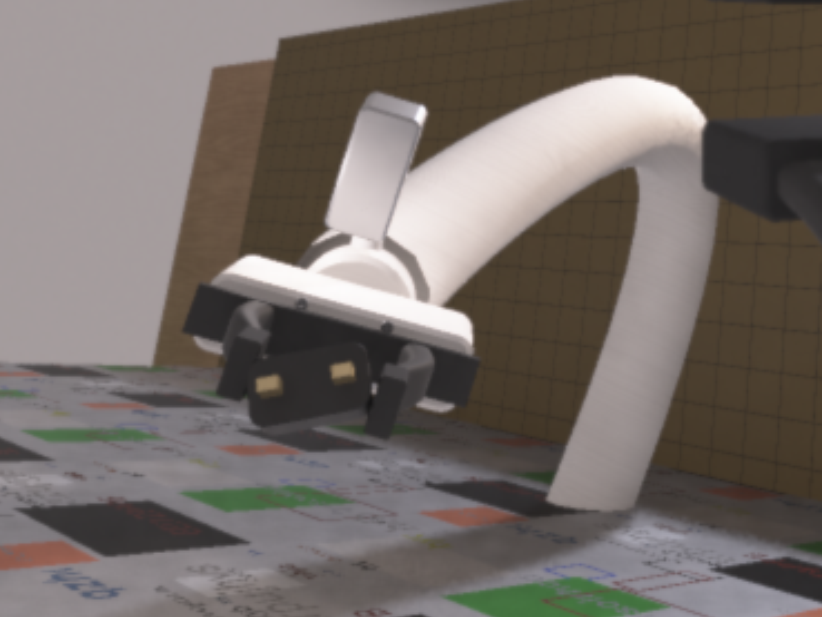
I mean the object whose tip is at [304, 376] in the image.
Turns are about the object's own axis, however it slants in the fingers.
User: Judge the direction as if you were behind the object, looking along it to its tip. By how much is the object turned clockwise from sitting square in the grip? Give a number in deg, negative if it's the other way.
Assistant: 24

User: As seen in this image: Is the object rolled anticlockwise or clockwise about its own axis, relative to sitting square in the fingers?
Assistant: Anticlockwise
